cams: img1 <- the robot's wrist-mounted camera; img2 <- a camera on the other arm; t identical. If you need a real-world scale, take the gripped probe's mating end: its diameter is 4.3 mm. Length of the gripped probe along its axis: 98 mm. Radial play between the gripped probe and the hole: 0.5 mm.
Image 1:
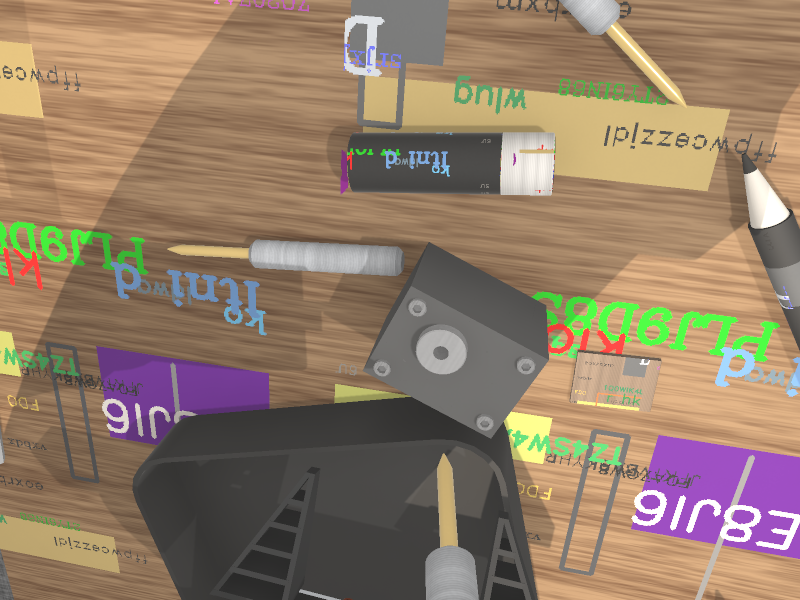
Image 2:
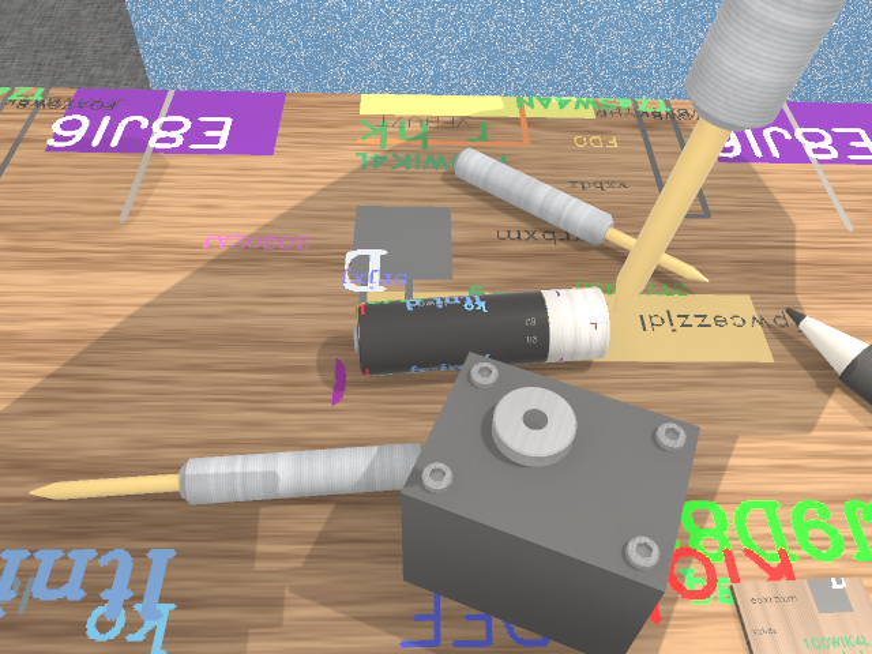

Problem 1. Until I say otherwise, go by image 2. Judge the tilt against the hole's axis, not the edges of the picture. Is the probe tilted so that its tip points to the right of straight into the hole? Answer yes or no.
no

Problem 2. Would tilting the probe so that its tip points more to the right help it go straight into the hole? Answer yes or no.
yes

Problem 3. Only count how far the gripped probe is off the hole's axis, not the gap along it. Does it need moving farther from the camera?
Yes.

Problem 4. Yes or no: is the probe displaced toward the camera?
Yes
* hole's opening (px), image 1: [440, 353]
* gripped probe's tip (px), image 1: [443, 454]
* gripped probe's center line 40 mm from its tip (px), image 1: [450, 569]
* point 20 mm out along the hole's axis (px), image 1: [433, 384]
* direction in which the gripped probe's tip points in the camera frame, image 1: [0.02, -0.44, 0.90]
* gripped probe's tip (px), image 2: [615, 311]
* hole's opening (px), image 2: [535, 419]
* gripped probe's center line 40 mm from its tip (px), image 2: [735, 87]
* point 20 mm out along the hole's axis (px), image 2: [548, 358]
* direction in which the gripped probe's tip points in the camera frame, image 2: [-0.19, 0.63, 0.75]
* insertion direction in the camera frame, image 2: [-0.03, 0.65, 0.76]
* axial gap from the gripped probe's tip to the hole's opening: 42 mm
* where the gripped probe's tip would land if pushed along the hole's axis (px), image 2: [572, 453]
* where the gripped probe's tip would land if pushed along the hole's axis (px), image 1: [458, 376]
